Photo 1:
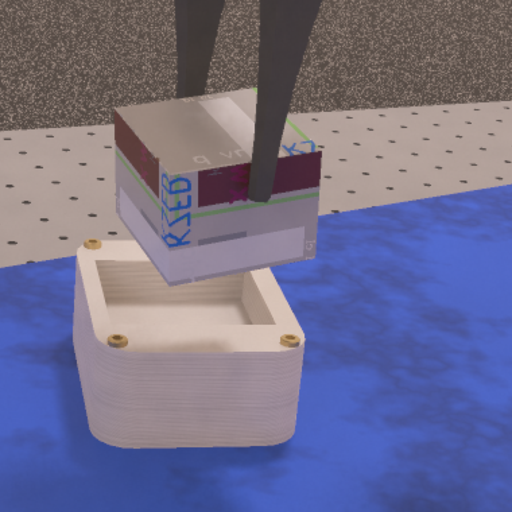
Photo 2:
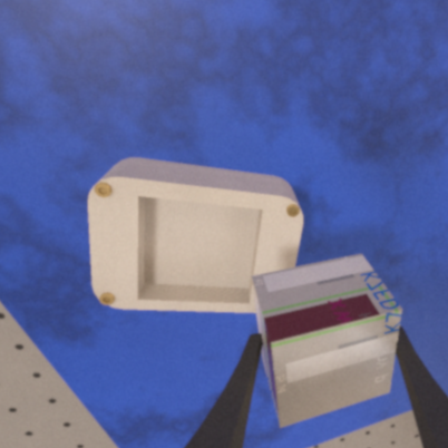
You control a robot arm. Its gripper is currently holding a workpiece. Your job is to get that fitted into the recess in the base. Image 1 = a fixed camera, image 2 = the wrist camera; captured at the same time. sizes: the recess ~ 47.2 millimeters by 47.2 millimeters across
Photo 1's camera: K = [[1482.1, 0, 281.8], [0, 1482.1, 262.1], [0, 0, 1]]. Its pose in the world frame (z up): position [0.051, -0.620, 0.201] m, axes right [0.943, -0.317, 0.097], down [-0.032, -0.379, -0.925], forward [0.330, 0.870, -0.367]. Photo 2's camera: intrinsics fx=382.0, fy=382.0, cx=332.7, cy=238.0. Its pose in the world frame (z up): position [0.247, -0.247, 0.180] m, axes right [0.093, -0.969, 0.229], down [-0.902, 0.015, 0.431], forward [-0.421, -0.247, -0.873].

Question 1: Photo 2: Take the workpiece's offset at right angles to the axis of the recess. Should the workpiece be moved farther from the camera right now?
No

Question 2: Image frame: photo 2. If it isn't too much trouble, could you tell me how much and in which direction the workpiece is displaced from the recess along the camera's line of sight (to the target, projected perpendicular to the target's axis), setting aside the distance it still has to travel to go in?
8.1 mm away from the camera

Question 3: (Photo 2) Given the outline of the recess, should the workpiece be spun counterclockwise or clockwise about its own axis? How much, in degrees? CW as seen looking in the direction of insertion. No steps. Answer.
clockwise, 13°

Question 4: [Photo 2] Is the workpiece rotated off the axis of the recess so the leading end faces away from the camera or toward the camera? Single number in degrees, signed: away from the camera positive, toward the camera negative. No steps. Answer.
-6

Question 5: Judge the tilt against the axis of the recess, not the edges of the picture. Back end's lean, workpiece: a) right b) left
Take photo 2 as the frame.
a

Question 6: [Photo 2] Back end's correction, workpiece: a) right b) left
b

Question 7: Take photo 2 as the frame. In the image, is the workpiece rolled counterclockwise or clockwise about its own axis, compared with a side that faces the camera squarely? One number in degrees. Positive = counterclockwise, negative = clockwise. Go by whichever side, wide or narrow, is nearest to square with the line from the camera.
-17
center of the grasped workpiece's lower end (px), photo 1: (213, 236)
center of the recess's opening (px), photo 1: (182, 291)
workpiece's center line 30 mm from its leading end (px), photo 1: (215, 132)
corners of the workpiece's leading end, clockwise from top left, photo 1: (116, 214), (253, 190), (315, 259), (169, 287)
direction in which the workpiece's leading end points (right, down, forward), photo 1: [-0.04, 0.86, 0.51]
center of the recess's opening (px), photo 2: (199, 255)
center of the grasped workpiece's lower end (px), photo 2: (309, 306)
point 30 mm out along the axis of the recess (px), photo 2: (192, 295)
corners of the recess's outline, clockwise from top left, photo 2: (137, 196), (262, 209), (249, 303), (137, 299)
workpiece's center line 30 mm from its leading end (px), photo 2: (337, 368)
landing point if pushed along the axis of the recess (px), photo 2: (296, 262)
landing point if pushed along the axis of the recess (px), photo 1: (203, 352)
